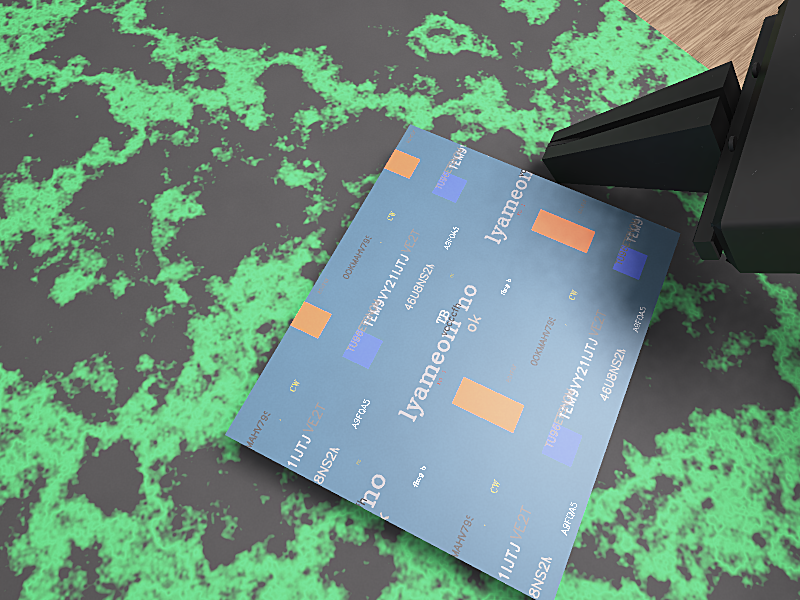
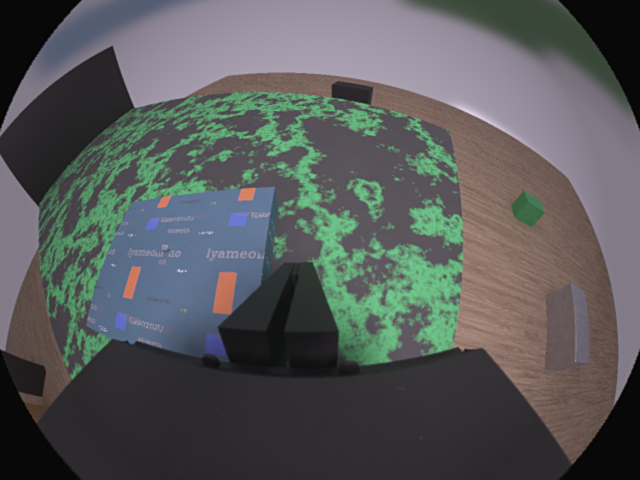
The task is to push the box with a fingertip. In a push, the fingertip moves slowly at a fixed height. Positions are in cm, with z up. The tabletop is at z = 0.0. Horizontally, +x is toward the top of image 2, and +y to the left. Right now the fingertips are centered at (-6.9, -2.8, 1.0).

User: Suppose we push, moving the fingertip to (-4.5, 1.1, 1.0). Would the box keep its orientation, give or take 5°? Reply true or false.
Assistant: false

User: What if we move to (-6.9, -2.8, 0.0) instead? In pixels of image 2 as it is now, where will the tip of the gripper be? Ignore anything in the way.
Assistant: (301, 280)

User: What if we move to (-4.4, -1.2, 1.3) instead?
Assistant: (275, 235)
